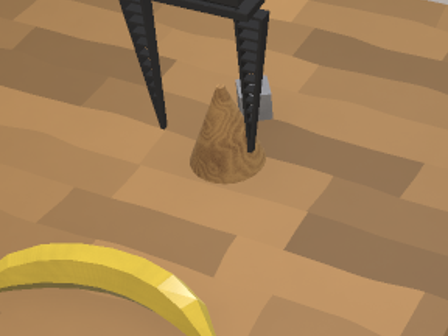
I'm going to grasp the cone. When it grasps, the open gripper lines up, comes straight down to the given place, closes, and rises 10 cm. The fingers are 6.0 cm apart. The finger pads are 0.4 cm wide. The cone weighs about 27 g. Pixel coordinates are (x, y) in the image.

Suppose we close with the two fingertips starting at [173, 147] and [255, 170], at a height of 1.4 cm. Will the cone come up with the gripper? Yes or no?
No
